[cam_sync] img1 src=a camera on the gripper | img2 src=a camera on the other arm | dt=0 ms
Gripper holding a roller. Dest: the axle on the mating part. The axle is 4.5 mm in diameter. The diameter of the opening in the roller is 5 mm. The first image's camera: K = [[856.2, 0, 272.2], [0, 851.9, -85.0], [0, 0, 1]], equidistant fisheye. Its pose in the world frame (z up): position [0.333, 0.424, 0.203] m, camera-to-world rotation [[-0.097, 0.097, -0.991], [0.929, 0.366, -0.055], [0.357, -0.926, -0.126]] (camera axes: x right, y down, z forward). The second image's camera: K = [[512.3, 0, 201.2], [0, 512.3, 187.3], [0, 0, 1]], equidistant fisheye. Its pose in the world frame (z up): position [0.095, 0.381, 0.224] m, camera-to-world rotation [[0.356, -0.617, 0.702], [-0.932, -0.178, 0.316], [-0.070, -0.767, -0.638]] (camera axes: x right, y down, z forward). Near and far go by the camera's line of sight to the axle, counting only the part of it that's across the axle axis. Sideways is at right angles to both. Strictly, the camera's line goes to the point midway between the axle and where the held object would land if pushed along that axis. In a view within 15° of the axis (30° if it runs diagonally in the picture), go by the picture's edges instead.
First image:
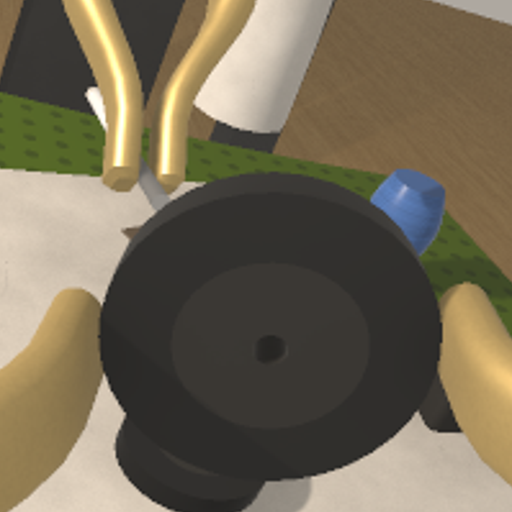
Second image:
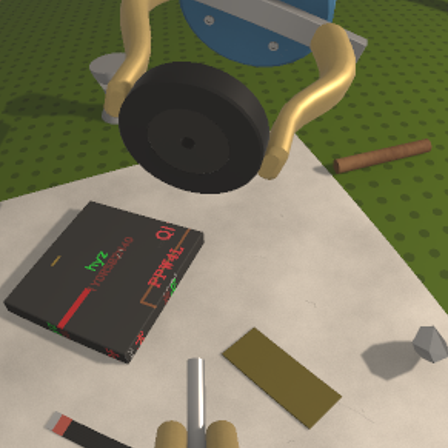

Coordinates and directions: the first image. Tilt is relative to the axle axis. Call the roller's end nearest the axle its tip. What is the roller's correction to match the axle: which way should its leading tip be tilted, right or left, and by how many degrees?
Left, 16 degrees

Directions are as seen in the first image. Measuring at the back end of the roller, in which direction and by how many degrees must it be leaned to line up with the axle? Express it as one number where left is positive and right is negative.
-16°

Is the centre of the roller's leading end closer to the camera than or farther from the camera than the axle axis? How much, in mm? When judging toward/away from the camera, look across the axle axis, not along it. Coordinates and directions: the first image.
closer, 1.3 mm

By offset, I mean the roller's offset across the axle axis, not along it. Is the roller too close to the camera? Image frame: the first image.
Yes.
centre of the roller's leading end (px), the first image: (270, 318)
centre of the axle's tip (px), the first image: (161, 203)
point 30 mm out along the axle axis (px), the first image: (191, 250)
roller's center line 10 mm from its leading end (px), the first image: (270, 349)
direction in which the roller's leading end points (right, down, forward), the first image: [-0.01, 0.00, 1.00]
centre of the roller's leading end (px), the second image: (187, 143)
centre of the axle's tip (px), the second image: (195, 360)
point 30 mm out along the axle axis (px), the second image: (195, 259)
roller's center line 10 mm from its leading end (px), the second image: (196, 123)
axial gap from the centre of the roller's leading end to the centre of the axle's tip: 70.2 mm
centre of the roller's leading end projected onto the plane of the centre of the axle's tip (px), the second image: (187, 356)
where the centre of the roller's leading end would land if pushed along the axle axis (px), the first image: (174, 189)

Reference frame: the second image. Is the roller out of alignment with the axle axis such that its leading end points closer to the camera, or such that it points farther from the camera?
closer

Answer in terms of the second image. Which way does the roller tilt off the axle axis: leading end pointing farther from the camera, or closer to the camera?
closer
